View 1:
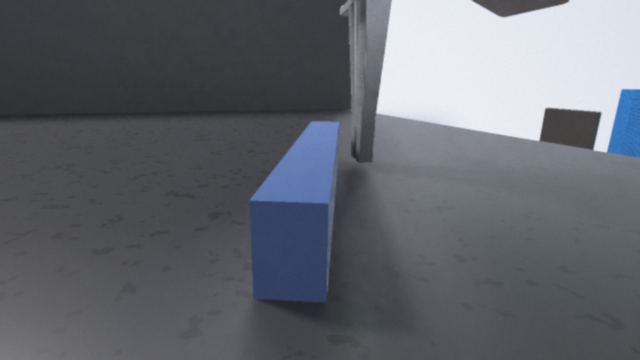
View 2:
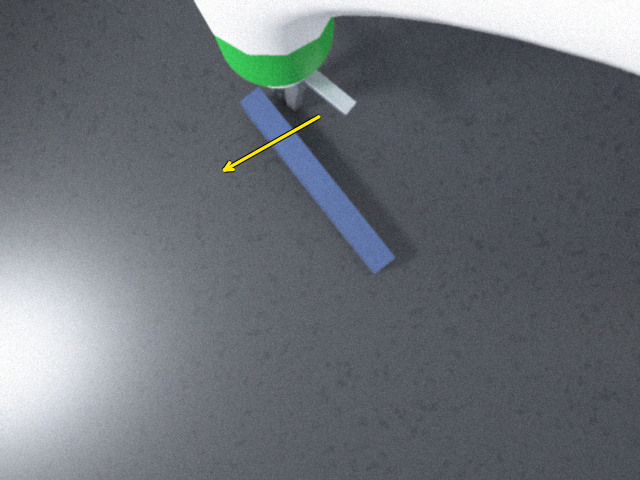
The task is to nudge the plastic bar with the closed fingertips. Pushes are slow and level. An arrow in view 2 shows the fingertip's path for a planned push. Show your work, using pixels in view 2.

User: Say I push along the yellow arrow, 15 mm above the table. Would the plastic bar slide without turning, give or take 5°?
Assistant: Center of mass: (316, 181)
Path: (318, 116) to (224, 169)
Looking along the push, its line passes 47 mm right of the center of mass.
Pushing on the right turns it counterclockwise.
Answer: No.
